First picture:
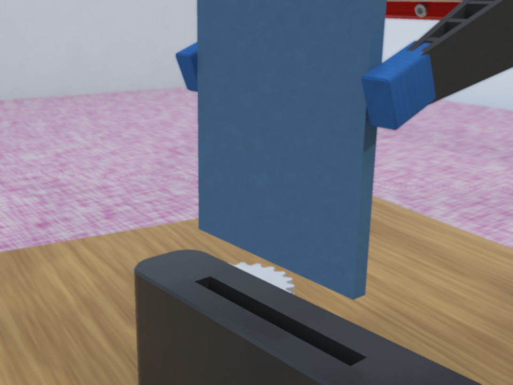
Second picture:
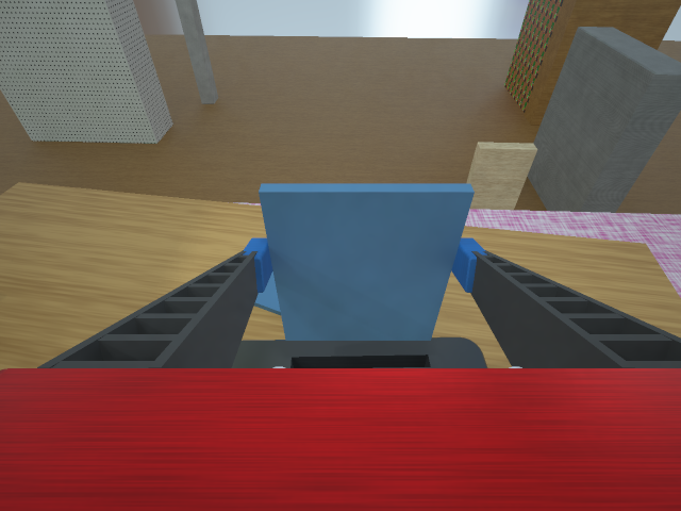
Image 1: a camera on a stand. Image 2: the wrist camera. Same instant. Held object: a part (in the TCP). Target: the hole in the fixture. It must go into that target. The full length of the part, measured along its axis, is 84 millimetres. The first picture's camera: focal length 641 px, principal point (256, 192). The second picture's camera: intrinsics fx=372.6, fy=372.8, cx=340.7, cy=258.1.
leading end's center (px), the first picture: (271, 258)
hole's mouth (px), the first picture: (270, 315)
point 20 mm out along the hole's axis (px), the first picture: (272, 255)
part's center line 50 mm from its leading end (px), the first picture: (276, 91)
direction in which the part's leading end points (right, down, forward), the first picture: [-0.02, 0.96, 0.28]
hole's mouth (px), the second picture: (360, 362)
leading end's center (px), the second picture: (358, 336)
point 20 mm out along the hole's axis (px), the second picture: (361, 339)
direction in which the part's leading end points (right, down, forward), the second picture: [0.00, 0.72, 0.70]
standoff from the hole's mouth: 20.1 mm
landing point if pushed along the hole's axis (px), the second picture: (356, 358)
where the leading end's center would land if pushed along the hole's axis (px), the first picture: (270, 318)
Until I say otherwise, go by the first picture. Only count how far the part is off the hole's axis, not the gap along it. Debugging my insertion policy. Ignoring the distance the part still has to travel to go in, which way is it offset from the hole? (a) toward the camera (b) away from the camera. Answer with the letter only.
a
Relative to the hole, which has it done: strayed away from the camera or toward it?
toward
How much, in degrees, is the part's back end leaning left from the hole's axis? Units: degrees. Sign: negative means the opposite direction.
0.0
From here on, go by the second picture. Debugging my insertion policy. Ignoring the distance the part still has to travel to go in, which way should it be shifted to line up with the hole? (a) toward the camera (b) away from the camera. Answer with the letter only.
a
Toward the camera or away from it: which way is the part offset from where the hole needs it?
Away
